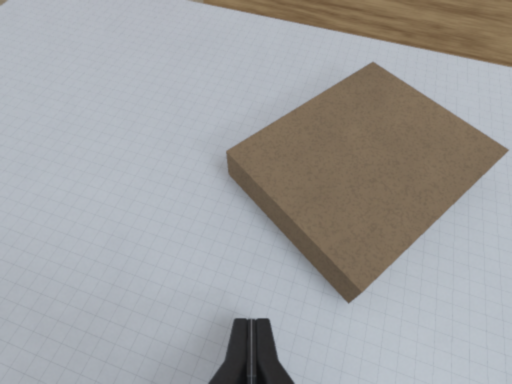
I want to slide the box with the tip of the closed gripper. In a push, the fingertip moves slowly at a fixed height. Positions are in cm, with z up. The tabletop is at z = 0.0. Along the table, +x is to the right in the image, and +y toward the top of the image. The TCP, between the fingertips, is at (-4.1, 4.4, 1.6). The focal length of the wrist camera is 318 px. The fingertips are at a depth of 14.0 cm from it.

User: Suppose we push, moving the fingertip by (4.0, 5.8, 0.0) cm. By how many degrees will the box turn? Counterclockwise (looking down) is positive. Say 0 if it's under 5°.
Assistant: 0

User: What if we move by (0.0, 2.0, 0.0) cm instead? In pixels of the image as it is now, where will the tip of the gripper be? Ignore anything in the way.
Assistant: (252, 289)

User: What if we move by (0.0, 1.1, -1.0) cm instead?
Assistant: (251, 313)
